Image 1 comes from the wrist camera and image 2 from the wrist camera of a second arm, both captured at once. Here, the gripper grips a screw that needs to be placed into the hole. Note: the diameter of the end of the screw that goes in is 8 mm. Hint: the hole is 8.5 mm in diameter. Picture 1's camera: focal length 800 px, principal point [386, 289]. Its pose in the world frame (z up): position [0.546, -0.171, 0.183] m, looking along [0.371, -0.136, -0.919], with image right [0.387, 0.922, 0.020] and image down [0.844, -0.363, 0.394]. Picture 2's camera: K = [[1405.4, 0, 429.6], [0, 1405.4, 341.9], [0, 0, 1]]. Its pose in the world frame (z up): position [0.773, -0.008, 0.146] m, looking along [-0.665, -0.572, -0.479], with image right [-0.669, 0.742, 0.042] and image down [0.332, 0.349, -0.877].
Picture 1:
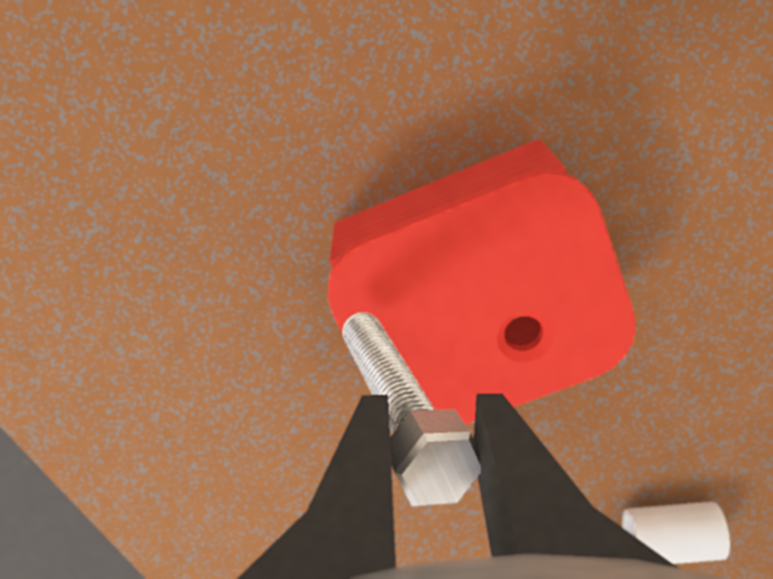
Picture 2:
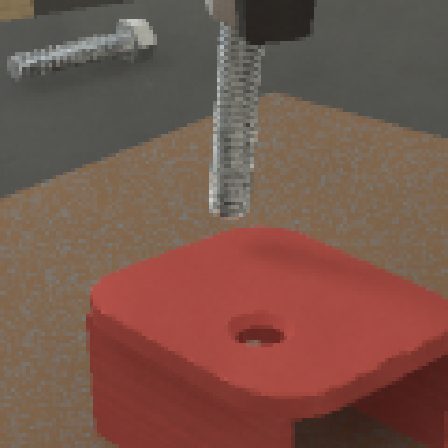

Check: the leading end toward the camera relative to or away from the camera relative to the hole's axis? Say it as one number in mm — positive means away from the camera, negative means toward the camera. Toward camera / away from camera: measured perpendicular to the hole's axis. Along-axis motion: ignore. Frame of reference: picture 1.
-13

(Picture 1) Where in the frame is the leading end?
[361, 329]

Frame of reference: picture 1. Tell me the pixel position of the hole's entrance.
[525, 337]

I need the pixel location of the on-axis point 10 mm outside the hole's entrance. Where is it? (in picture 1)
[533, 359]

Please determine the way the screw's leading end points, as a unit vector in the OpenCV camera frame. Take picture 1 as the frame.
[-0.27, -0.37, 0.89]

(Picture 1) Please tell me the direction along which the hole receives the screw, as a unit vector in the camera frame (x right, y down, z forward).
[-0.02, -0.39, 0.92]

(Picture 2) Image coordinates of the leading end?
[229, 207]

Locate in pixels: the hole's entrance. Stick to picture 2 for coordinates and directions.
[260, 328]

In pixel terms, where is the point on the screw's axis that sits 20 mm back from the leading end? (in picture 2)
[235, 119]

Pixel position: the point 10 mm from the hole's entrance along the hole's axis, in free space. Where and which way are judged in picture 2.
[259, 276]

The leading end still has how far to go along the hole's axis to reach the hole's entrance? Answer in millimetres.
8 mm

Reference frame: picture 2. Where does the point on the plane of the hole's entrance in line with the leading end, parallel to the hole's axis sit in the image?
[230, 243]

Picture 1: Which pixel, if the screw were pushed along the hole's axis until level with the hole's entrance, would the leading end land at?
[361, 313]

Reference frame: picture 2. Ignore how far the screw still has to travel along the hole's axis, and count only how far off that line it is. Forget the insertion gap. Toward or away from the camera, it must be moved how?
Toward the camera
